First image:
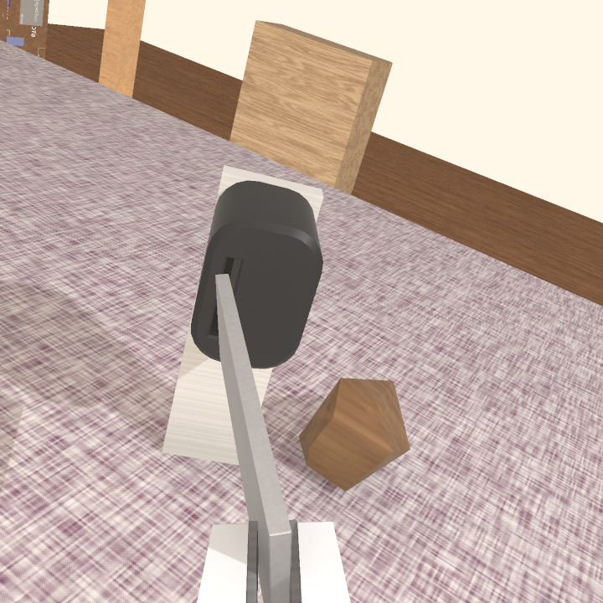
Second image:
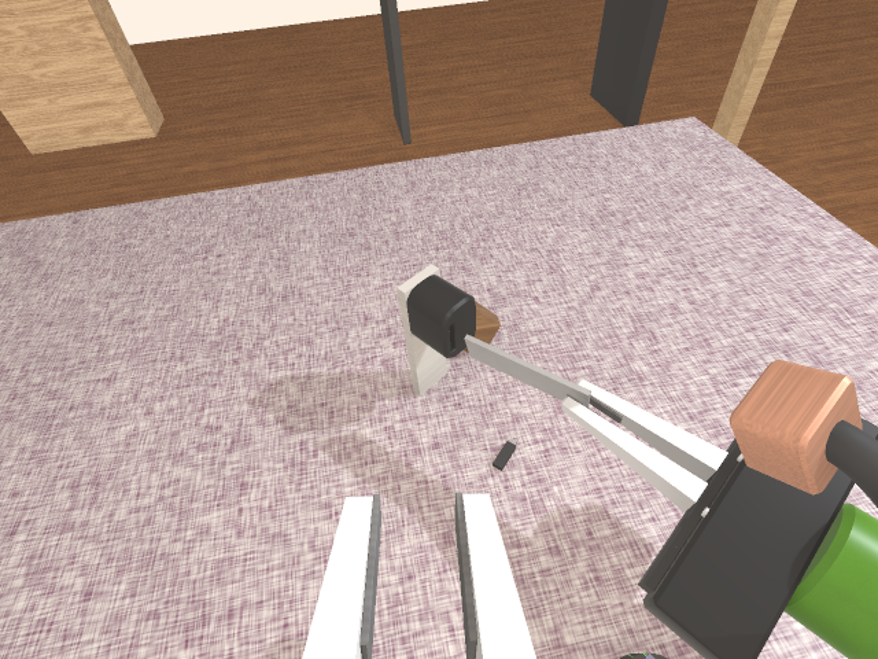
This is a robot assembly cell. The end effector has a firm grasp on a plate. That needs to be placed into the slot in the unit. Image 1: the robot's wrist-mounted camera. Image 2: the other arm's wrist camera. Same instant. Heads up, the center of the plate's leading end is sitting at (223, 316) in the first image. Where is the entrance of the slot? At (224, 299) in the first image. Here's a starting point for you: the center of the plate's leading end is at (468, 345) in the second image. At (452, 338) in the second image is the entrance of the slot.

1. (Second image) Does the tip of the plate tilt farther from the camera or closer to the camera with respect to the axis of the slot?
closer
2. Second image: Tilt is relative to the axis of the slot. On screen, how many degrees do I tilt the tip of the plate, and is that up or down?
8°, up
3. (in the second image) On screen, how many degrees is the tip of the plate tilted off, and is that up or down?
8°, down
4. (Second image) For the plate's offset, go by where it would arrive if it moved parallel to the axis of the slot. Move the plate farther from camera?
Yes
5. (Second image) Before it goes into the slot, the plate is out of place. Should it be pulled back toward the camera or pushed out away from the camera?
Pushed out
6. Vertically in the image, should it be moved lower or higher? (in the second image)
Lower
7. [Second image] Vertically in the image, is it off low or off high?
High
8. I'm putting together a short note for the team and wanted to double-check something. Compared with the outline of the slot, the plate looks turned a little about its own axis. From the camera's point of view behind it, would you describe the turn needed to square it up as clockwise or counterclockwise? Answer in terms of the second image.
Clockwise
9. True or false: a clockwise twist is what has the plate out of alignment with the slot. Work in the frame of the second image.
False
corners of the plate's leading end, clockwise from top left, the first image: (215, 274), (228, 273), (231, 354), (219, 355)
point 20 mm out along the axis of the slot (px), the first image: (220, 336)
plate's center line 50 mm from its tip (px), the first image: (250, 444)
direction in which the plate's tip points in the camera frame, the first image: [-0.21, -0.49, 0.84]
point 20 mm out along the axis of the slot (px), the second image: (475, 353)
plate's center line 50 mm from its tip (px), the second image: (537, 378)
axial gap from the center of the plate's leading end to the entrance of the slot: 14 mm
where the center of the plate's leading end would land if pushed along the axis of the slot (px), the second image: (452, 335)
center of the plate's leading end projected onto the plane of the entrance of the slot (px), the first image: (226, 291)
